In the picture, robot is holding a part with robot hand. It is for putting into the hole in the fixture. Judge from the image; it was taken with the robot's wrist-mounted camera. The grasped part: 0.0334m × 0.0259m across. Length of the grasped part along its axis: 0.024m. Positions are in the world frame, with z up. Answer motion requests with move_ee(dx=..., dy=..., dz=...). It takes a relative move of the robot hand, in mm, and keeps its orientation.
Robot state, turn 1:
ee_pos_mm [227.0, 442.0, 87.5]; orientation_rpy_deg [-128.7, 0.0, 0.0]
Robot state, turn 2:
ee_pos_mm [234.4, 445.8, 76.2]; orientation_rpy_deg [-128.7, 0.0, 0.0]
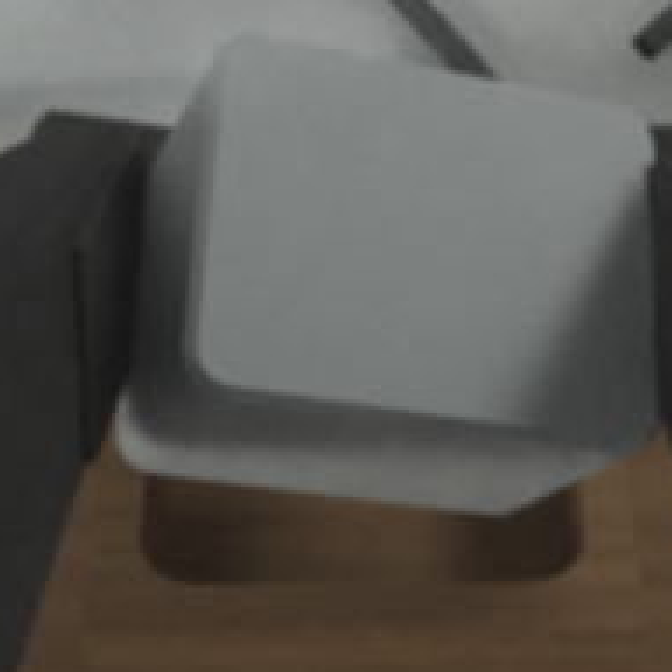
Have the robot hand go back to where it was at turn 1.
move_ee(dx=-7.4, dy=-3.8, dz=11.3)
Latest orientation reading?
[-128.7, 0.0, 0.0]
